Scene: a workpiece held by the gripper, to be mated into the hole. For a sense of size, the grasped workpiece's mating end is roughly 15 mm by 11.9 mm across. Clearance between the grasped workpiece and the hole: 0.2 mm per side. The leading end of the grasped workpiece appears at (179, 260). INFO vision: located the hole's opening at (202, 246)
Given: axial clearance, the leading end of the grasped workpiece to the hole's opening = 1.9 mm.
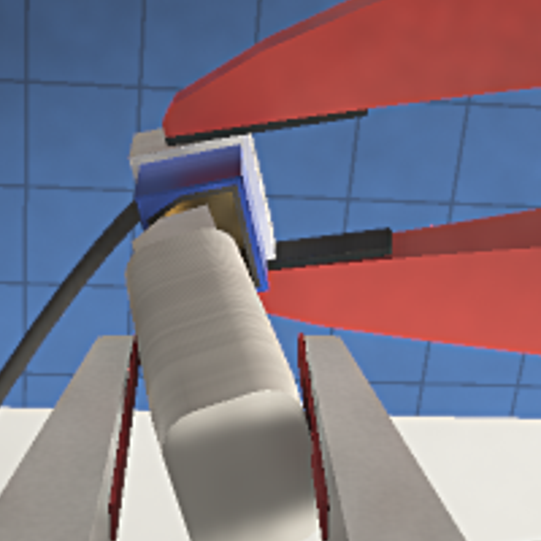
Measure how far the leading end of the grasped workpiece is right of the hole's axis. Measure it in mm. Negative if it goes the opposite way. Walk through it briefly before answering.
Tip at (179, 260), hole at (202, 246)
Gap along the axis ≈ 1.9 mm
Pushed straight in, it lands at (180, 254)
Its miss has a component of 21.6 px left
Scale that way ≈ 6.74 px/mm
Offset = 21.6 / 6.74 = 3.2 mm
Answer: -3.2
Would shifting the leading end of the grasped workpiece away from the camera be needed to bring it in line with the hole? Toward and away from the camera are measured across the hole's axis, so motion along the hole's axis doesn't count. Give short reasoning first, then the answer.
Tip at (179, 260), hole at (202, 246)
Gap along the axis ≈ 1.9 mm
Pushed straight in, it lands at (180, 254)
Its miss has a component of 9.3 px away from the camera
Scale that way ≈ 6.04 px/mm
Offset = 9.3 / 6.04 = 1.5 mm
Answer: no
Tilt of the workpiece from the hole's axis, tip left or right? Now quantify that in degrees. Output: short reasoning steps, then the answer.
Tip at (179, 260)
30 mm back along its center line: (215, 377)
If it were straight, that would be at (170, 379)
The difference has a component of 45.5 px right
At about 8.46 px/mm, that's 45.5 / 8.46 = 5.4 mm
Its tail end leans asin(5.4 / 30) = 10° that way, so its tip points left
Answer: left, 10 degrees
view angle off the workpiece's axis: 29 degrees
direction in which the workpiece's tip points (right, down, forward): [-0.18, -0.34, 0.92]
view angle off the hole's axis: 27 degrees
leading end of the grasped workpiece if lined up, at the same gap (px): (202, 251)
